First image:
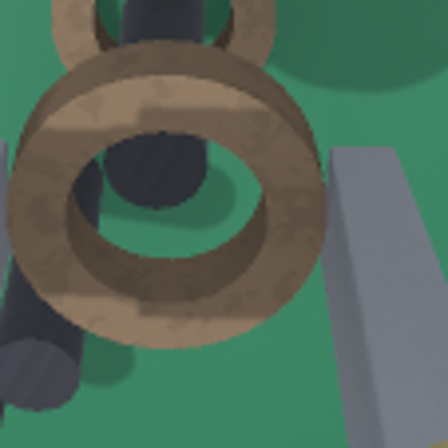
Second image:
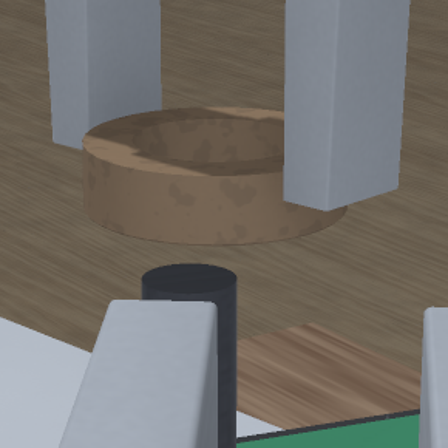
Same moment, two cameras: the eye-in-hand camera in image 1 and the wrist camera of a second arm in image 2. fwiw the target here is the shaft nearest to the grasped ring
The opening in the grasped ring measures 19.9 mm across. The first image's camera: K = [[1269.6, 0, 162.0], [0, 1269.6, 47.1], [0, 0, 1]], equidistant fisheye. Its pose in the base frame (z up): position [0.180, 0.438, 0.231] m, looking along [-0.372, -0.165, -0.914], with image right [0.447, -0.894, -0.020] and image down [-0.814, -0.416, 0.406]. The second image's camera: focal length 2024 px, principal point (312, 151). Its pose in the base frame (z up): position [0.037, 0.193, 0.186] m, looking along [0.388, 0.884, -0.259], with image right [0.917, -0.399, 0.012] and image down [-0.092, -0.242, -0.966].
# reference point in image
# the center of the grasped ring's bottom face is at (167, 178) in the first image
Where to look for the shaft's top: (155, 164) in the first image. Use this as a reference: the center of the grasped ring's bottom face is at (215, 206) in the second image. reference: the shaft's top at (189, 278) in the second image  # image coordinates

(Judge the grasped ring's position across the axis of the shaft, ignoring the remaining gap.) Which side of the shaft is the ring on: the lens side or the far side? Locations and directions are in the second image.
the far side

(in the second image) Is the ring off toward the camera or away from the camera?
away from the camera

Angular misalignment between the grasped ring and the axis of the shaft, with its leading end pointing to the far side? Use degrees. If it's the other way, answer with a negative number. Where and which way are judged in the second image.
0

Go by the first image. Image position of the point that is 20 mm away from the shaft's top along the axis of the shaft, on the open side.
(150, 265)

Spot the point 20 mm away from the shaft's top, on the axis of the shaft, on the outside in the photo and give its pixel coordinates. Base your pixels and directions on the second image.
(188, 116)

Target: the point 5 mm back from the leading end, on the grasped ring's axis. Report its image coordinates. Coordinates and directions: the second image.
(216, 166)

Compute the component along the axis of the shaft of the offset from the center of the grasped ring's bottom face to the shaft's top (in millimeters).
8.6

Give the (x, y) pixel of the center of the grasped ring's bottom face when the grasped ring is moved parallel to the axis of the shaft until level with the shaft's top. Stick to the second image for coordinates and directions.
(215, 274)

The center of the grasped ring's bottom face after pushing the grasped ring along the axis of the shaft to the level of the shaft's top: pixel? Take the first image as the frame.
(168, 139)
